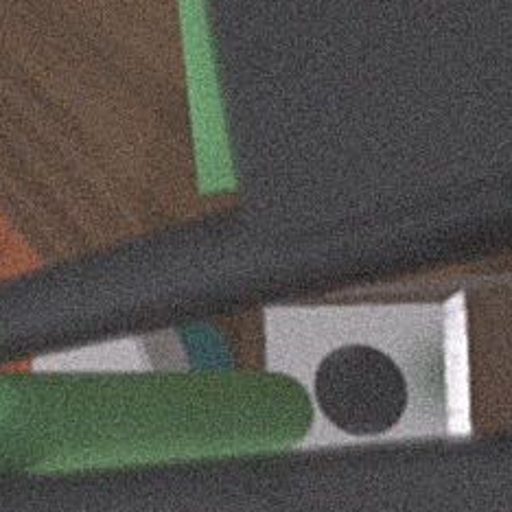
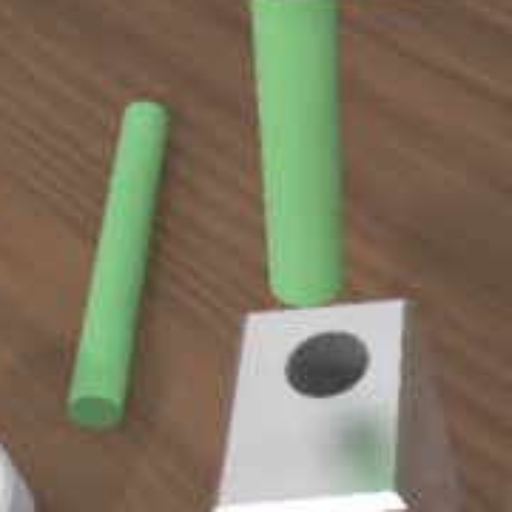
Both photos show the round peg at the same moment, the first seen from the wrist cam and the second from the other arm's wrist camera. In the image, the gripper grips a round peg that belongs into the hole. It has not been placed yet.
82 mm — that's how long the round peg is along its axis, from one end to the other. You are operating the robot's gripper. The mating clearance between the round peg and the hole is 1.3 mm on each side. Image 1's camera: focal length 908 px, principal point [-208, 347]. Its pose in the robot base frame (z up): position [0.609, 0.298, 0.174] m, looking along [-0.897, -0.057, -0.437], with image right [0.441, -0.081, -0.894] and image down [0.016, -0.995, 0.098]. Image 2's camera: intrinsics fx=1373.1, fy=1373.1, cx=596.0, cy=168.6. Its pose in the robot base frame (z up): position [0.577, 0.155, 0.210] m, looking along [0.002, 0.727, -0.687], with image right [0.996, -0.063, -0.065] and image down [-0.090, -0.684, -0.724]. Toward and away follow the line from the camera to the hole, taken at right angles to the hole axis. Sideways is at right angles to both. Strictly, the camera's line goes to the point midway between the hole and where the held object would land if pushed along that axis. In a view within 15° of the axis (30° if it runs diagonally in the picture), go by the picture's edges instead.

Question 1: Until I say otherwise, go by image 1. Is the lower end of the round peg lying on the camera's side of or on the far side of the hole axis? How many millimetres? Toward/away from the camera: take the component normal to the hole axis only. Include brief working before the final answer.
Image 1: tip at [273, 410], hole at [358, 390]
Image 2: tip at [306, 282], hole at [327, 363]
Let g be the gap along the axis, d the offset away from image 1's camera, and s the offset downward in image 1
s ≈ 0.5 mm
In image 1 it looks 8.9 mm out along the axis: 0.54 g + 0.84 d = 8.9
In image 2 it looks 0.6 mm across the axis (right is positive): -1.0 d - 0.06 s = 0.6
Solving: g = 17.5 mm, d = -0.6 mm
Final answer: camera's side, 0.6 mm
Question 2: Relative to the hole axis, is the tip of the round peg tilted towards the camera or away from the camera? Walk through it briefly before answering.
If it were straight, the round peg would be seen about 37° from end-on
It's seen about 27° from end-on
Its rear end leans 37 - 27 = 10° towards the camera, so its tip points away from the camera
Final answer: away
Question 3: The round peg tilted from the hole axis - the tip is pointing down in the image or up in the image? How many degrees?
down, 4°
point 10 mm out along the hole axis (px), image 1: [308, 399]
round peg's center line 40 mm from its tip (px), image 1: [55, 420]
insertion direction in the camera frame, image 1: [0.89, -0.10, 0.44]
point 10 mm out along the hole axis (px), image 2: [312, 318]
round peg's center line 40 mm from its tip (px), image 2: [294, 22]
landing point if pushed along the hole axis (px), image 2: [332, 365]
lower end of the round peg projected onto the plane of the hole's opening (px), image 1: [364, 393]
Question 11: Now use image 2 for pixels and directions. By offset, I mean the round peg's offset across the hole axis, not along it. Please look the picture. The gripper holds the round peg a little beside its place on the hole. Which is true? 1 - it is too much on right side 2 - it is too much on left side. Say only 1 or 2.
1
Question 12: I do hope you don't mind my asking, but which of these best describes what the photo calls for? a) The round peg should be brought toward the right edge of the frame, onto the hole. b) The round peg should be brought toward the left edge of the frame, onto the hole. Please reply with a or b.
b
